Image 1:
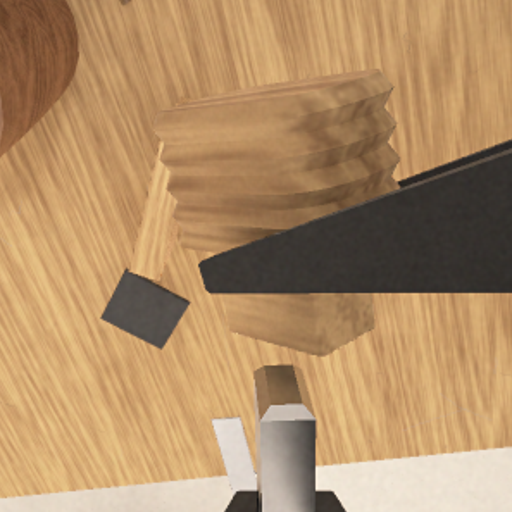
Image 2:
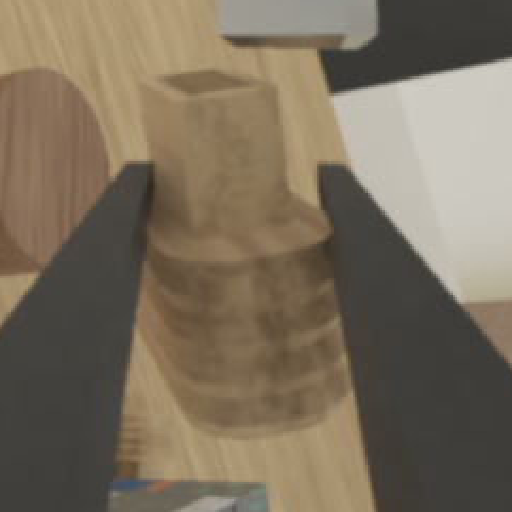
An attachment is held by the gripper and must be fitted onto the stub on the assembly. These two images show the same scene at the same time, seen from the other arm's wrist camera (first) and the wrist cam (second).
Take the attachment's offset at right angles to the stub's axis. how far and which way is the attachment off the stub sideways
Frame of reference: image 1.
3.1 mm right
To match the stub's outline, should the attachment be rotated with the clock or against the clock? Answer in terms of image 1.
with
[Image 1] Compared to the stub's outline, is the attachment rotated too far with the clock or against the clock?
against
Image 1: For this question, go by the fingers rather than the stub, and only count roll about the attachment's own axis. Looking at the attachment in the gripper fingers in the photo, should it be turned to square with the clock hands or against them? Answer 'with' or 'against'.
against
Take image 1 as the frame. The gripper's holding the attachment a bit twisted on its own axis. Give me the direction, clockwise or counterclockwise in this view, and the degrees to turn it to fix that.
Counterclockwise, 18°
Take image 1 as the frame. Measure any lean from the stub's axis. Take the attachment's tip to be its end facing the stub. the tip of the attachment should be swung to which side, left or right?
left
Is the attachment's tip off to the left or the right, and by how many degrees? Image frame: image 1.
The right, 9°
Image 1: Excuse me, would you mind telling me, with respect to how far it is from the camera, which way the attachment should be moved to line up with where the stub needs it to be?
Nearer the camera
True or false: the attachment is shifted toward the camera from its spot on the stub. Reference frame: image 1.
False
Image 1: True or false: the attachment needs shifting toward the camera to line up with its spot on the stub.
True
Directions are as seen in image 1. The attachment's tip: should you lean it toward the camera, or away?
toward
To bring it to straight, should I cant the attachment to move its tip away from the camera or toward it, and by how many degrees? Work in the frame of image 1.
Tip toward the camera, 2°
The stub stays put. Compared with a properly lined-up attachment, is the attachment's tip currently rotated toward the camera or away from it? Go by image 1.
The tip is rotated 2° away from the camera.
